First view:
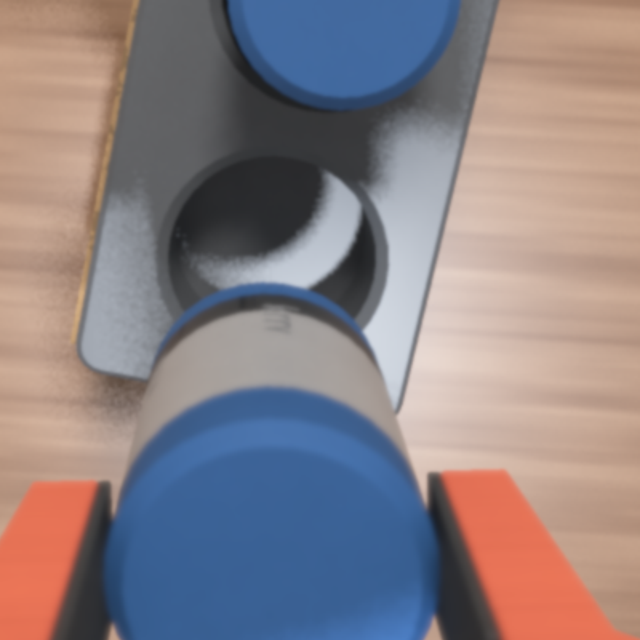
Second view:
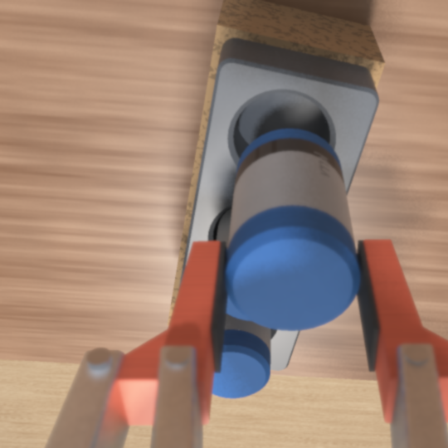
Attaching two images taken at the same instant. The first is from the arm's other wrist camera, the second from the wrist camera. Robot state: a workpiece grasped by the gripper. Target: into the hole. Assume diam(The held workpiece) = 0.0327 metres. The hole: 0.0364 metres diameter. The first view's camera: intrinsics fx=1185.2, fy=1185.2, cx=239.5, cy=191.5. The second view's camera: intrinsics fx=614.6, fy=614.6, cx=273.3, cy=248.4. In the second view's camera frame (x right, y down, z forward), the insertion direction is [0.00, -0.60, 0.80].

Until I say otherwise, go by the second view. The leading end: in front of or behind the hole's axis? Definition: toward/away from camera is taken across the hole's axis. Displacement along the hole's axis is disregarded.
in front
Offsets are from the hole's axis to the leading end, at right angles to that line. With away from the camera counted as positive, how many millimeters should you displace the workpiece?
8.8 mm
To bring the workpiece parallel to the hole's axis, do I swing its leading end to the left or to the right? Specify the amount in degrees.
left, 0.1°
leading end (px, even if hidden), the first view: x=265, y=390
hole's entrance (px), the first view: x=272, y=262
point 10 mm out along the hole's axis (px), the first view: x=273, y=276
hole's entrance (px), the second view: x=281, y=141
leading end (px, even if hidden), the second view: x=288, y=173
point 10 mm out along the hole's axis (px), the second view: x=282, y=153
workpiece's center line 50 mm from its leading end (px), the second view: x=292, y=275
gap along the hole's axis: 40.1 mm
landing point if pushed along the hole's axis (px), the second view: x=287, y=118
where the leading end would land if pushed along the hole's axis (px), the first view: x=262, y=312
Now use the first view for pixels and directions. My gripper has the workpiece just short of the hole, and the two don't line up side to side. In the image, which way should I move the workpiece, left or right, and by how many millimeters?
Right, 1.6 mm
